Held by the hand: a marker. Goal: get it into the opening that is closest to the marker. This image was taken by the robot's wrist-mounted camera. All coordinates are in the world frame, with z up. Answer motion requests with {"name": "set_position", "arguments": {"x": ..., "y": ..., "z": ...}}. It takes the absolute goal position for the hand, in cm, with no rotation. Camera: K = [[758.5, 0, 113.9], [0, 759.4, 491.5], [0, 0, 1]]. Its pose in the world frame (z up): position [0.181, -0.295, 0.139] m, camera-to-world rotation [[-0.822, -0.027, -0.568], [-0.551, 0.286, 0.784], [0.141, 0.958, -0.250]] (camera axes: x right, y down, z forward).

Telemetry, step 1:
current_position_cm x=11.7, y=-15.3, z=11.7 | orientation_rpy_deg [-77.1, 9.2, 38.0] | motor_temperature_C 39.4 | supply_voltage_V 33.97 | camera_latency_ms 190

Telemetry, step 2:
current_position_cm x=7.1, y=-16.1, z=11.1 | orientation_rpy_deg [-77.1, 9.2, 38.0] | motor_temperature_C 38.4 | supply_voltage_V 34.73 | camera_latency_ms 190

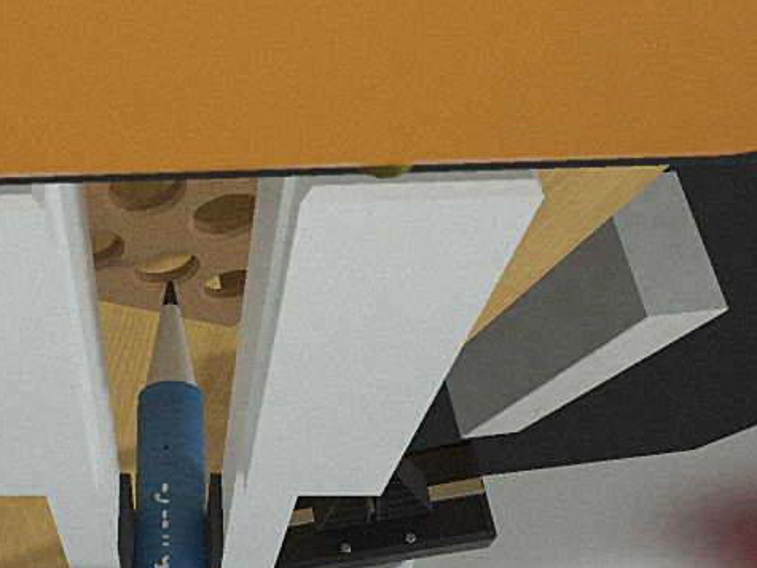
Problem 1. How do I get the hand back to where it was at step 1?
{"name": "set_position", "arguments": {"x": 11.7, "y": -15.3, "z": 11.7}}
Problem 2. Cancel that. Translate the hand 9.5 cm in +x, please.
{"name": "set_position", "arguments": {"x": 16.6, "y": -16.1, "z": 11.1}}
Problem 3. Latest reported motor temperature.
38.4 C
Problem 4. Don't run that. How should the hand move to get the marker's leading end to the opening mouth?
{"name": "set_position", "arguments": {"x": 6.7, "y": -15.6, "z": 10.4}}
